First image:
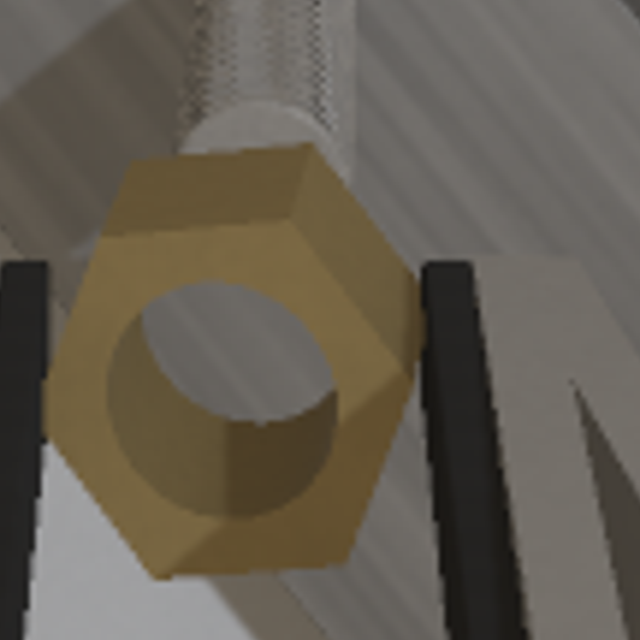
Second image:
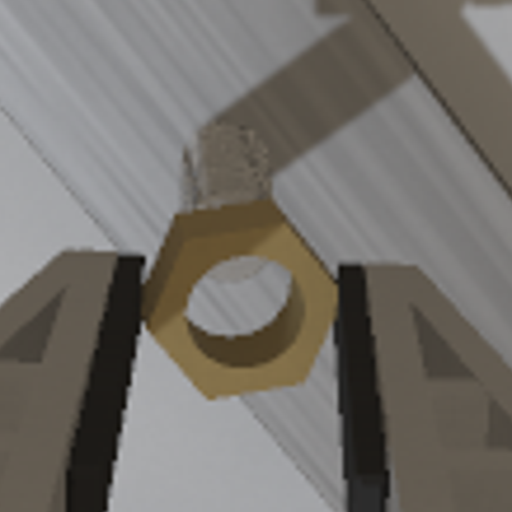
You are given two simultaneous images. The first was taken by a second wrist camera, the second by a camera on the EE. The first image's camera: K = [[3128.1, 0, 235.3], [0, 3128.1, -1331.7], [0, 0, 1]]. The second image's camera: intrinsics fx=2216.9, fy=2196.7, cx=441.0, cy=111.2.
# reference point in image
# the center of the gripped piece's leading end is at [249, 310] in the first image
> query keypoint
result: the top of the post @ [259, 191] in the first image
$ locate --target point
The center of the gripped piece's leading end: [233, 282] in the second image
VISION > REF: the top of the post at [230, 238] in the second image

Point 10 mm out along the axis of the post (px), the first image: [249, 308]
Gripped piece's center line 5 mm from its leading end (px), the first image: [229, 375]
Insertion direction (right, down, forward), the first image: [0.05, 0.02, 1.00]
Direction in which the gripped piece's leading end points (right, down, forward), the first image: [0.16, 0.02, 0.99]
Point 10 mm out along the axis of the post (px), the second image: [233, 278]
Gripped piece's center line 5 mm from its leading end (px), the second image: [242, 304]
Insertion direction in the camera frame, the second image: [-0.12, -0.26, 0.96]
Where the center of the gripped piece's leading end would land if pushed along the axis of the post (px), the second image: [230, 240]
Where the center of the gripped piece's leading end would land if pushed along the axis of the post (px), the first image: [259, 187]
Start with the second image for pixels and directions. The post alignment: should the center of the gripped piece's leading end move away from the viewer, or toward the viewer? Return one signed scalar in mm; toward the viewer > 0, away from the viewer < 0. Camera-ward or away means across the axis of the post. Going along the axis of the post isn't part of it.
0.2
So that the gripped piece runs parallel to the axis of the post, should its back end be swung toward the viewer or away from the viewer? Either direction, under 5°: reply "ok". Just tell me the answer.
ok
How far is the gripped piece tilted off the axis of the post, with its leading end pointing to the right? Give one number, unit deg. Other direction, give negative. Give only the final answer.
-6.4
